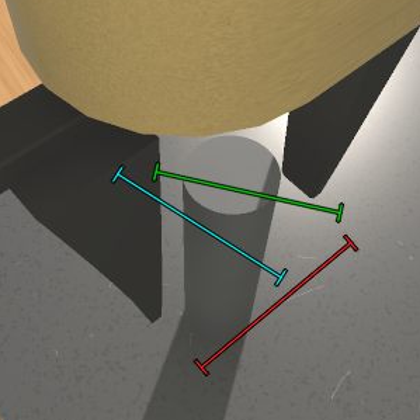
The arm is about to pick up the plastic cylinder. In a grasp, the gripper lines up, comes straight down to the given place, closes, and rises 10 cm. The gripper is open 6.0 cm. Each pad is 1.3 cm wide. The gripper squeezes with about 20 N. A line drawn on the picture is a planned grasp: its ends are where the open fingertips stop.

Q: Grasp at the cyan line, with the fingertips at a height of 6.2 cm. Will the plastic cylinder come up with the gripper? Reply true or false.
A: true
